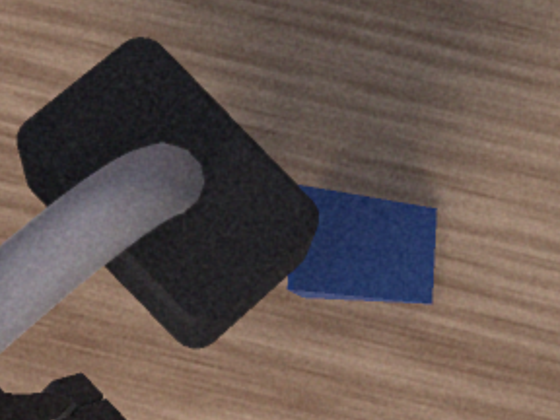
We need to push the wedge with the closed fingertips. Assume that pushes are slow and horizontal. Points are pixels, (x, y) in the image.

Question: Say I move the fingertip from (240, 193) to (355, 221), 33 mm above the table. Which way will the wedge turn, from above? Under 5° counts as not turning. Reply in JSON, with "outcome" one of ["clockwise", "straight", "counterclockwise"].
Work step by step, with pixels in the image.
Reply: In the image, it goes mostly right.
The center of mass is at (347, 248). Projected to the push's height, it's at (343, 243).
The push's line passes above the center of mass.
Pushing right, above the center of mass, turns it clockwise.
Answer: {"outcome": "clockwise"}
